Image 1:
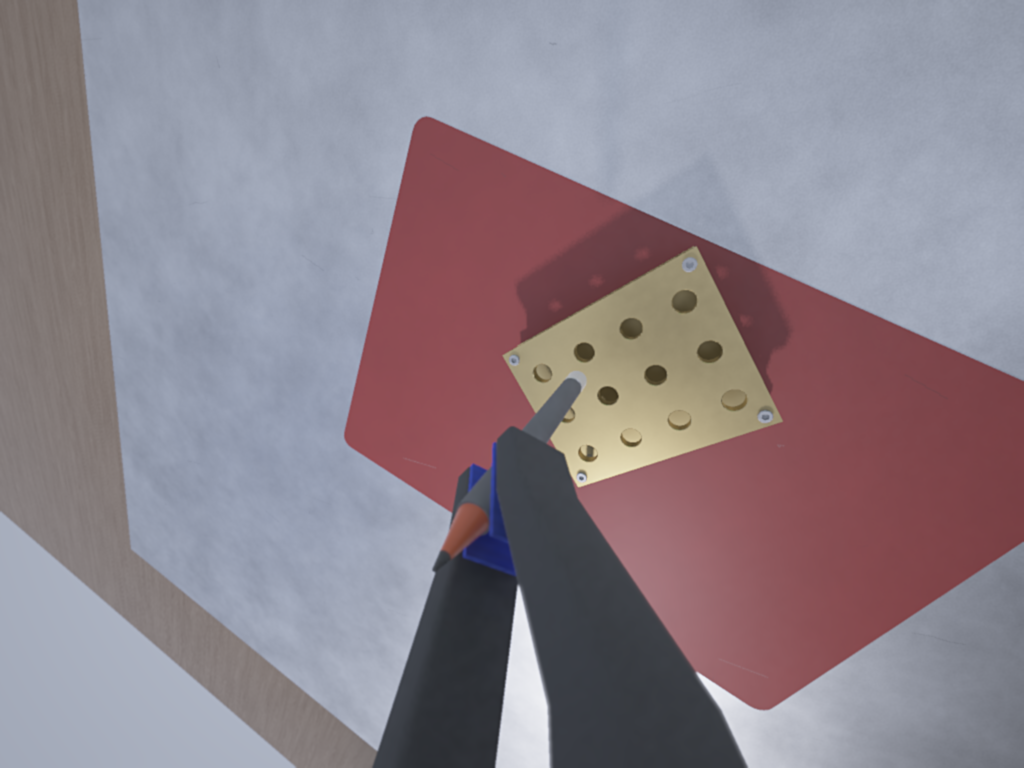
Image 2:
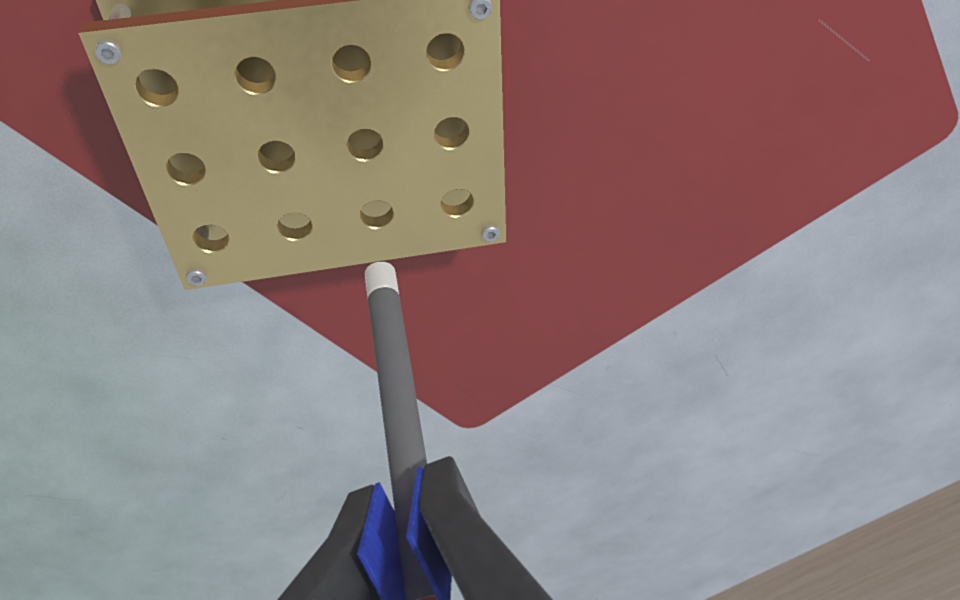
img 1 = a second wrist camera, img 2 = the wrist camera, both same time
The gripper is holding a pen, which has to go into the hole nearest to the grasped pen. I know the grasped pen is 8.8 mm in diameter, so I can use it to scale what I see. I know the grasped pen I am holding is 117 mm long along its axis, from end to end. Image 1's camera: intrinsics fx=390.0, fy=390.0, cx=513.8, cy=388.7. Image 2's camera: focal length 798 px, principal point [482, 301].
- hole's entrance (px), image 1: [584, 352]
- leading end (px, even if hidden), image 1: [577, 379]
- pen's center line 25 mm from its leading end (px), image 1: [563, 398]
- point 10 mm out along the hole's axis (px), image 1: [580, 357]
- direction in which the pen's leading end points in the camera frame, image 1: [0.37, -0.32, 0.87]
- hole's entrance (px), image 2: [377, 214]
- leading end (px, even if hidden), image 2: [379, 271]
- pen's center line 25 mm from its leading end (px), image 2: [388, 332]
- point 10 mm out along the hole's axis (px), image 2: [379, 233]
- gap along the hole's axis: 33.7 mm
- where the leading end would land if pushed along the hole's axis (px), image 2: [370, 202]
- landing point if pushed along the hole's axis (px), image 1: [591, 360]
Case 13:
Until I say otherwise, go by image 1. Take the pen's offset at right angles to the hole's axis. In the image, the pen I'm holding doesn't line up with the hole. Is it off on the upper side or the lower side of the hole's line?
lower
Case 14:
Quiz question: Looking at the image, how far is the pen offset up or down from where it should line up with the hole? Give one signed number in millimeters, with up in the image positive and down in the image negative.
-3.7 mm
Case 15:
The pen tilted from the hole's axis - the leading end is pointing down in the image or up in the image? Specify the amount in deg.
0°
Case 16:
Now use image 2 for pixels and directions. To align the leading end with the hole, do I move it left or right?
right
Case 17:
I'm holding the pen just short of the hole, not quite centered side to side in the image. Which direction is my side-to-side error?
Leftward.
